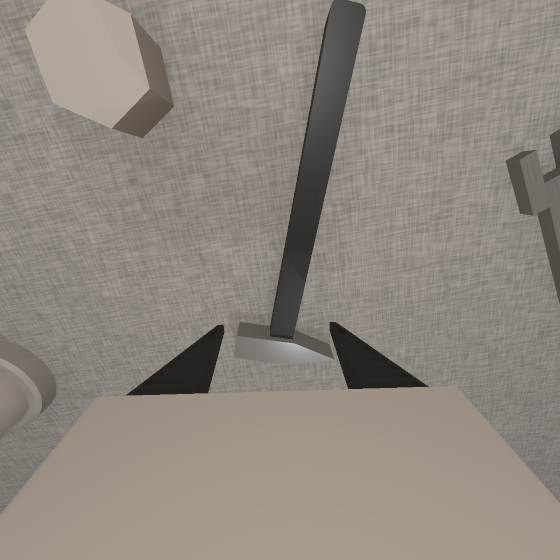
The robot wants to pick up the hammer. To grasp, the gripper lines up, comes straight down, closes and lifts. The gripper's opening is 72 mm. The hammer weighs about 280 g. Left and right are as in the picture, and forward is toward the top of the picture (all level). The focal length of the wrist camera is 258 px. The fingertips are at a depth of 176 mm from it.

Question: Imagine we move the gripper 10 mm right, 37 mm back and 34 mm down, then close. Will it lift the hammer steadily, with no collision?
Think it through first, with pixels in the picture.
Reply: Open fingertips: (246, 343) and (329, 341)
Their height above the table: 12 mm
Way in: a finger hits the hammer at (245, 353).
Answer: No

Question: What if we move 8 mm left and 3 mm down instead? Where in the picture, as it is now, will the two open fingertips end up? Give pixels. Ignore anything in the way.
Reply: (213, 325) and (317, 323)

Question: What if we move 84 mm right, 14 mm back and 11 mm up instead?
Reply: (349, 353) and (456, 350)

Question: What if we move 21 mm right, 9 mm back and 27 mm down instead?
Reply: (258, 320) and (348, 317)

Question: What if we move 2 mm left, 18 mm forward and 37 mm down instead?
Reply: (227, 283) and (318, 281)
